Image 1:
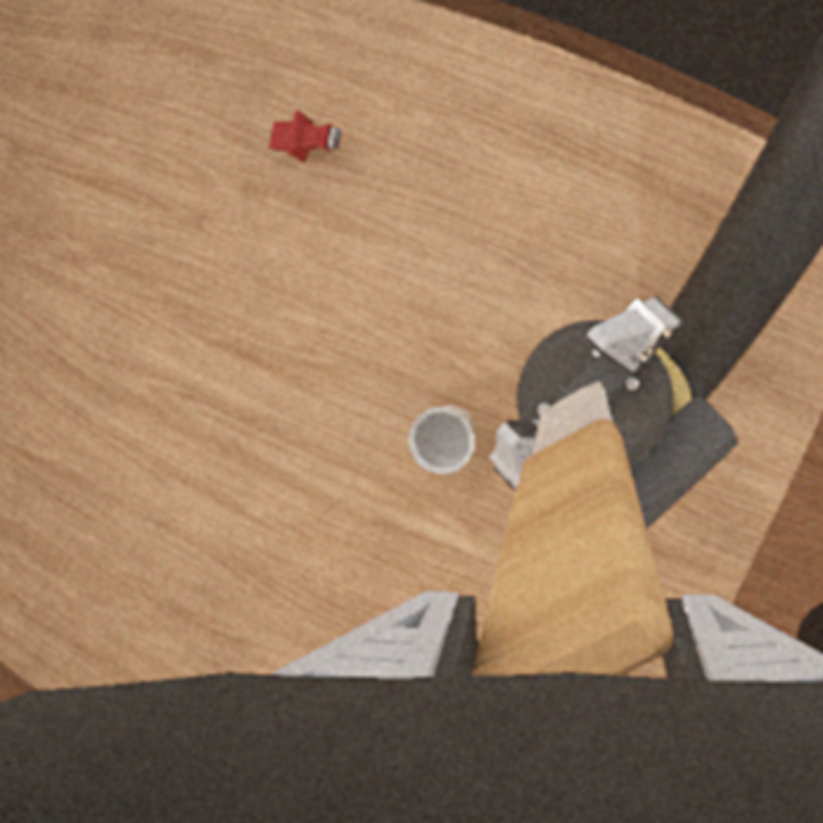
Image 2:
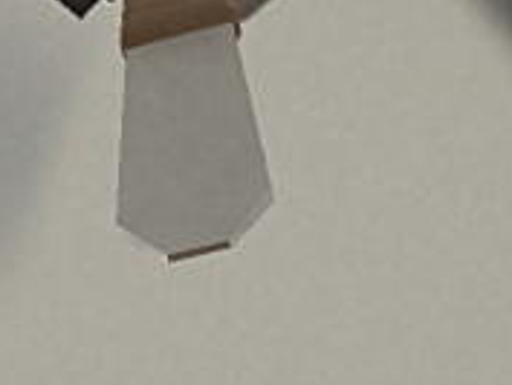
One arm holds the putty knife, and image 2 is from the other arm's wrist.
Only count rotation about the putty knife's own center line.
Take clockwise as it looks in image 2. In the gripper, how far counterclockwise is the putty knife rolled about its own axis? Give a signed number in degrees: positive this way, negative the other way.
-31

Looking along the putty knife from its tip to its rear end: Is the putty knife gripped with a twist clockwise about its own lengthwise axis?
Yes
